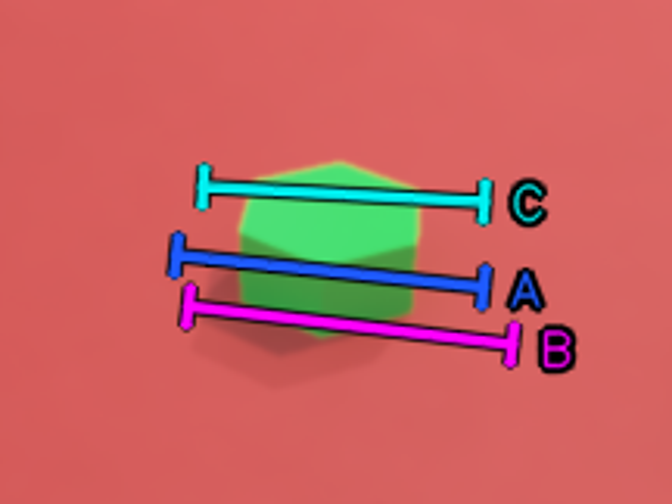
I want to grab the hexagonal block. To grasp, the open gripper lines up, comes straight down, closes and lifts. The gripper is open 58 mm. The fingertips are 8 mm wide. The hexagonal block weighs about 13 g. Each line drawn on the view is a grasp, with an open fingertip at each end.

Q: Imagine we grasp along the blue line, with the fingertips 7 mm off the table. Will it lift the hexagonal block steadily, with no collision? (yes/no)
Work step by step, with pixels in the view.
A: Open fingertips: (176, 255) and (483, 287)
Way in: clear.
The fingers overlap it by 9 mm from their tips.
Width at the pads: 32 mm
Once gripped, the pads press on it head-on.
Weight: about 13 g
Center of mass: (331, 245), 7 mm horizontally from the middle of where it's gripped
The pads can hold that.
Answer: yes
